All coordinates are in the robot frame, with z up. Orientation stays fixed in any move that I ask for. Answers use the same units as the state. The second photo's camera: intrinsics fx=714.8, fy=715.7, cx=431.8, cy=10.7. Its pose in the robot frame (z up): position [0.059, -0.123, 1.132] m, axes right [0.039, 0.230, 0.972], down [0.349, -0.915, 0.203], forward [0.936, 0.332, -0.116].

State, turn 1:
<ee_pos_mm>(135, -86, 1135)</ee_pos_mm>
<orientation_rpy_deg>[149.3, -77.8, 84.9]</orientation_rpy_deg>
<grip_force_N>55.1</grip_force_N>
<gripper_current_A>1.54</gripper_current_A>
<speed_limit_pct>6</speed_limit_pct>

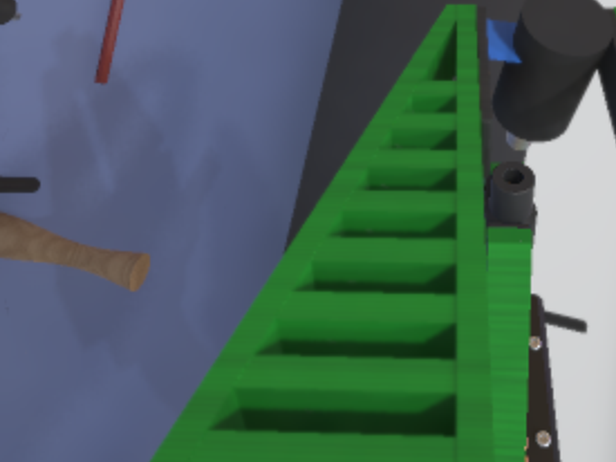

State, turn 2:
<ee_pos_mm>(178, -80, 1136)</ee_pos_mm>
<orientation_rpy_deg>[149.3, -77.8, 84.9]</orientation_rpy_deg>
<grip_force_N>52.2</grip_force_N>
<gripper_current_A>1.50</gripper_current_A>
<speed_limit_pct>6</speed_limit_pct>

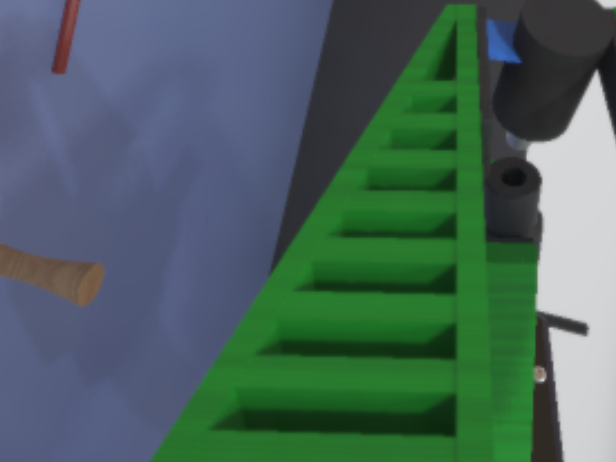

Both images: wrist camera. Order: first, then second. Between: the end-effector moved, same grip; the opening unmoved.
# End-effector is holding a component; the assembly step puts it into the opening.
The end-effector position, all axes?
(178, -80, 1136)
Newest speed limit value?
6%
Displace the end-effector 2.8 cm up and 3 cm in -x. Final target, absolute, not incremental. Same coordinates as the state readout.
(148, -80, 1164)
